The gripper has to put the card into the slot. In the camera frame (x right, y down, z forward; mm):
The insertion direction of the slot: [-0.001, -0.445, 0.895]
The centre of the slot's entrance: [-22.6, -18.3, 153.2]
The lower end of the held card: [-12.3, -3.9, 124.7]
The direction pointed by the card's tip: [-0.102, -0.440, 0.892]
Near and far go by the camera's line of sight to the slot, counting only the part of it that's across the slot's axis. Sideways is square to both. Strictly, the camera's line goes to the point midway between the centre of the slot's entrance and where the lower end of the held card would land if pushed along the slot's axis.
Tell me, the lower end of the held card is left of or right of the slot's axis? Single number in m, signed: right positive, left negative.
+0.010
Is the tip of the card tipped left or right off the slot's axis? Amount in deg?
left, 5.4°
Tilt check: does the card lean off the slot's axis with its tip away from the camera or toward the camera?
away
